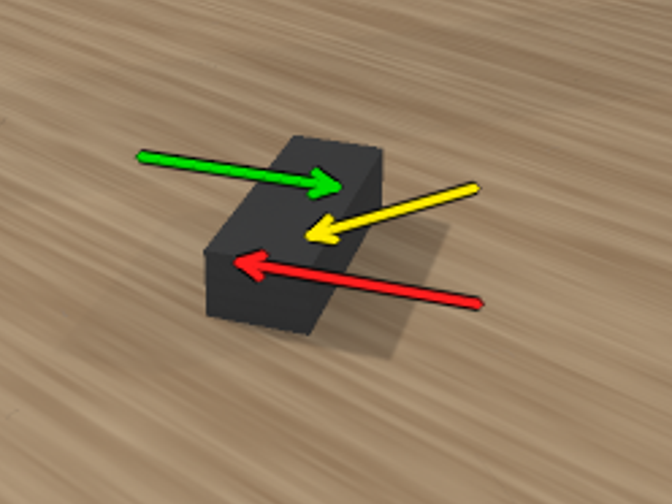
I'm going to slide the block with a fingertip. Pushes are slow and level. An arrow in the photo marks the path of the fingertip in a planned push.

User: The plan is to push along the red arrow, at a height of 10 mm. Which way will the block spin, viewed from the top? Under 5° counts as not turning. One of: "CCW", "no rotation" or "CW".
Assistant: CW
